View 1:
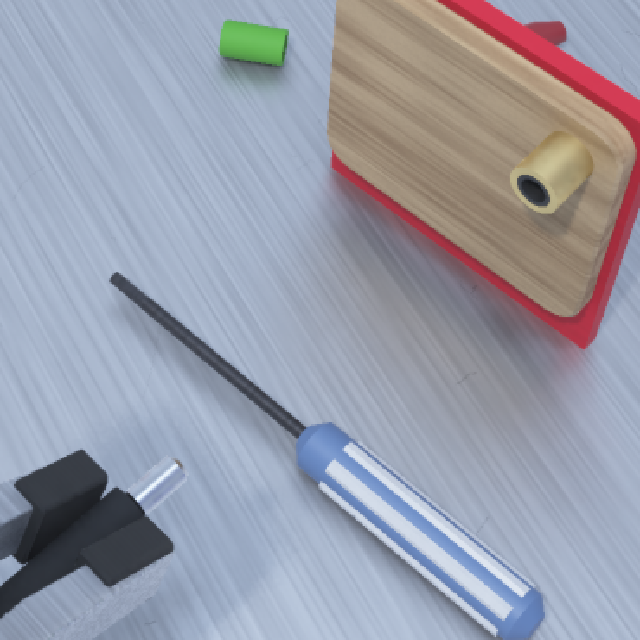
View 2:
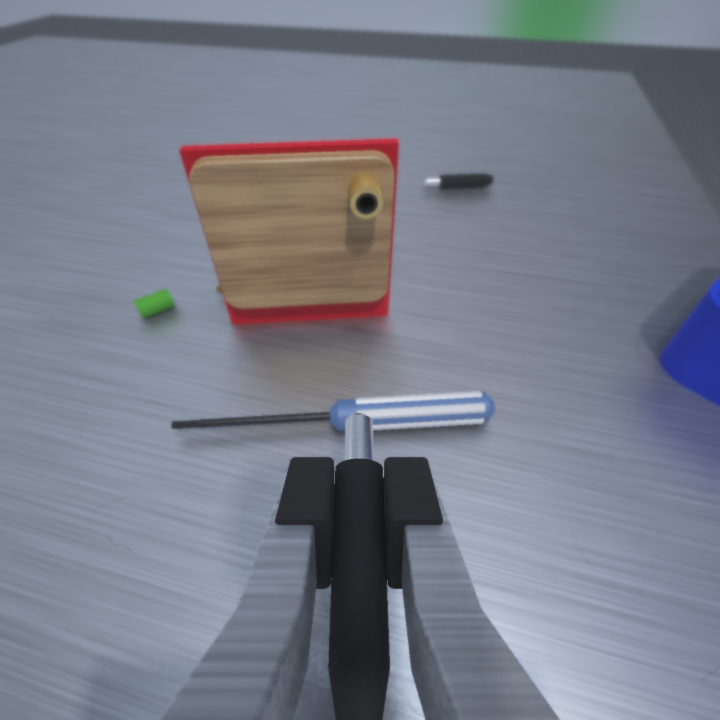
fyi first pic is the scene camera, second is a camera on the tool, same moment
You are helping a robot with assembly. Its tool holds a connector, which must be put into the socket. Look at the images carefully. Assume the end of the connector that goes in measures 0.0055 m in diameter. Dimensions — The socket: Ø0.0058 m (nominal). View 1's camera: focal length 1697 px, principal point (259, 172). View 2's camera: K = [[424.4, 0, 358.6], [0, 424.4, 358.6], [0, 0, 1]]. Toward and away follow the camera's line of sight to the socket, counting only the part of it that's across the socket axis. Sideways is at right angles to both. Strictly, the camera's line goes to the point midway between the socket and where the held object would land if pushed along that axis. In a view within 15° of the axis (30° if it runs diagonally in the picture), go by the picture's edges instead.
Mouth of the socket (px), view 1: (533, 190)
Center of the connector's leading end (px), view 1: (179, 465)
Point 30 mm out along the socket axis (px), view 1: (436, 286)
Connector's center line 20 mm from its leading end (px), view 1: (92, 542)
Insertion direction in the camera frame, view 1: [0.67, -0.59, 0.44]
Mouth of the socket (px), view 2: (366, 203)
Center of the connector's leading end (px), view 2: (359, 417)
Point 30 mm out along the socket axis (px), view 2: (375, 252)
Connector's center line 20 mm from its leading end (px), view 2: (359, 517)
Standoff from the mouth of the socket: 88.9 mm
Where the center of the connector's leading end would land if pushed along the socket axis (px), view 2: (338, 205)
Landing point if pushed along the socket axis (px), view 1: (493, 163)
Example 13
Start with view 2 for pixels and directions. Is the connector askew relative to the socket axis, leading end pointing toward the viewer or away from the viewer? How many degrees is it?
Toward, 4 degrees
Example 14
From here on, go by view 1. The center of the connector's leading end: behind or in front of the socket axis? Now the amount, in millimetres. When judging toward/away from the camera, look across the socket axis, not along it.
Behind, 3.5 mm
